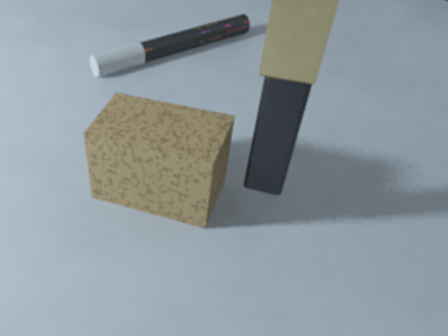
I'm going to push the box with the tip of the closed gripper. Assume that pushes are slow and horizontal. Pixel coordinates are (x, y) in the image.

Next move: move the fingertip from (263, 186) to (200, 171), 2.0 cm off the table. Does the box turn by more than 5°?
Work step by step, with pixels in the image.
In the image, it goes mostly left.
The center of mass is at (159, 158).
The push's line passes through the center of mass.
Pushing left, through the center of mass, slides it with almost no turn.
Answer: No.
